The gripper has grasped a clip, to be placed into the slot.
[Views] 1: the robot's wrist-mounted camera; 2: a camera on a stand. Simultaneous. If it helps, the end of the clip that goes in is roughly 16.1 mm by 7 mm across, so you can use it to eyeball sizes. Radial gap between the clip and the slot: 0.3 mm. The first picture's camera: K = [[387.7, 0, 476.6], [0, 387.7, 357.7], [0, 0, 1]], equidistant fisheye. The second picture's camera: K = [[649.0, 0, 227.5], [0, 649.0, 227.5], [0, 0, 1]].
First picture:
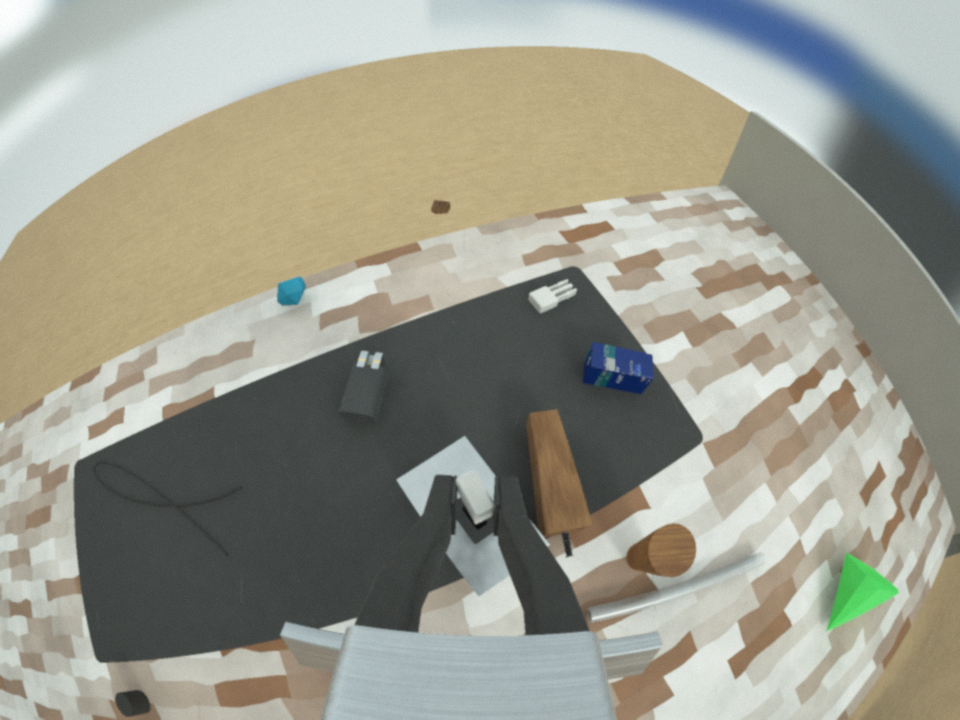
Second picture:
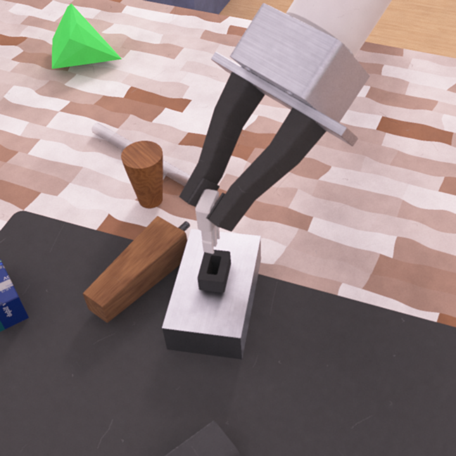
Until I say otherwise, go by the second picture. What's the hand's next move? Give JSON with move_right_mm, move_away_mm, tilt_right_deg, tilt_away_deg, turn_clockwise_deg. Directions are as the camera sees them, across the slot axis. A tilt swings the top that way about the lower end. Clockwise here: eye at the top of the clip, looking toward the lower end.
{"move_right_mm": 0.1, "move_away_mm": 0.0, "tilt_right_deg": 0, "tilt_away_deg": 0, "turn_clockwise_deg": -7}
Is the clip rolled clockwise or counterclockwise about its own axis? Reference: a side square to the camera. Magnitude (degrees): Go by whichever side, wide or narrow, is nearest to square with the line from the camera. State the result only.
23° clockwise
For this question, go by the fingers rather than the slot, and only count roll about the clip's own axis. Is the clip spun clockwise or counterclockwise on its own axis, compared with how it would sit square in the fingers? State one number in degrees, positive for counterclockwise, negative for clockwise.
30
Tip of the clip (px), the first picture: x=474, y=509
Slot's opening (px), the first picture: x=474, y=515
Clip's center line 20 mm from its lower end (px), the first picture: x=474, y=502
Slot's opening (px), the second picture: x=214, y=264
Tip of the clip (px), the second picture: x=211, y=244
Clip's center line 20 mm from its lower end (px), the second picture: x=209, y=224
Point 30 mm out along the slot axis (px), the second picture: x=211, y=236
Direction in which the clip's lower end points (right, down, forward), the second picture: [0.05, 0.67, 0.74]
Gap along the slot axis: 21.5 mm
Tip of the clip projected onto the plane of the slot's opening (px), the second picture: x=213, y=264
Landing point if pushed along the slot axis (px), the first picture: x=474, y=515
